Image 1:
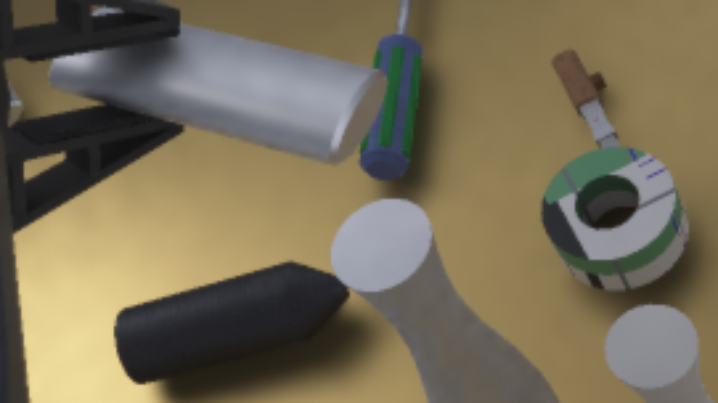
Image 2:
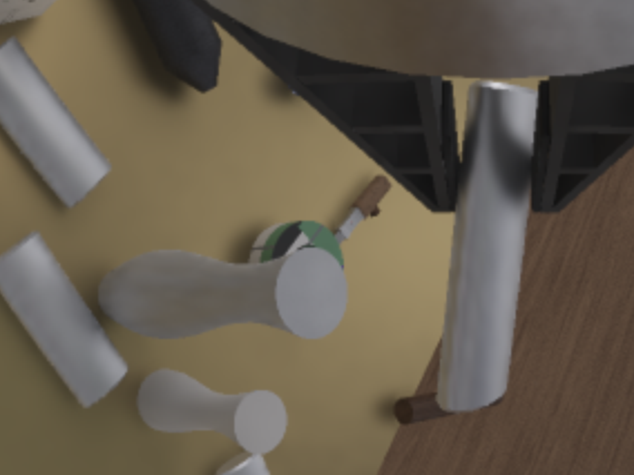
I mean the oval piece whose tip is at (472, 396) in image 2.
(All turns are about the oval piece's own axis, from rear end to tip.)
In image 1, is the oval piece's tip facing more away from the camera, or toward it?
Toward
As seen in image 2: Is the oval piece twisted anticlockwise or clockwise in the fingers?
Clockwise
